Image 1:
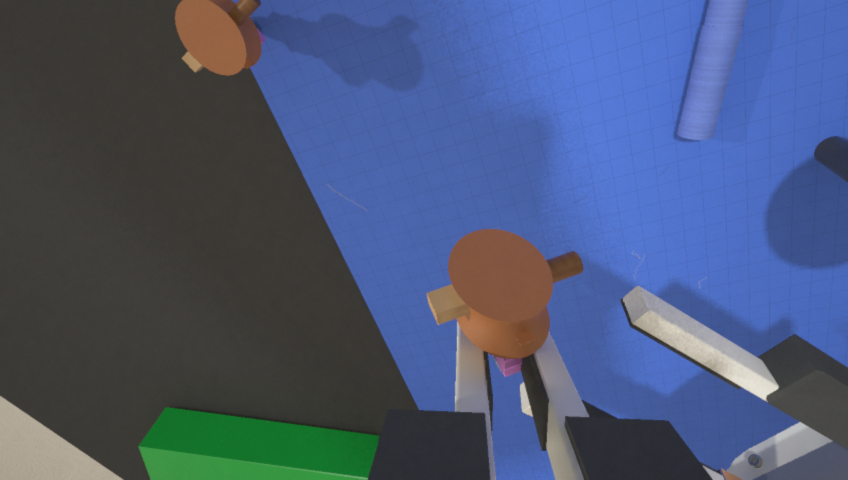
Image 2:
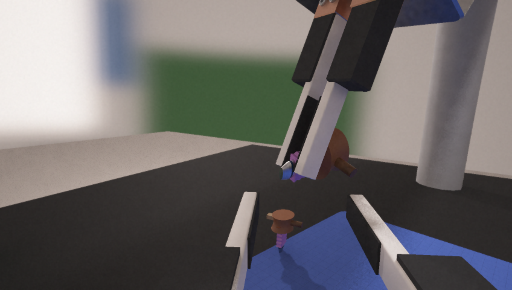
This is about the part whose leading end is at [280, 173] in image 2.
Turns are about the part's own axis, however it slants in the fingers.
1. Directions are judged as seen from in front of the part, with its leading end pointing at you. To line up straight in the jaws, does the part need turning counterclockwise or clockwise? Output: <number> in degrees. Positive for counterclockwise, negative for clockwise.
22
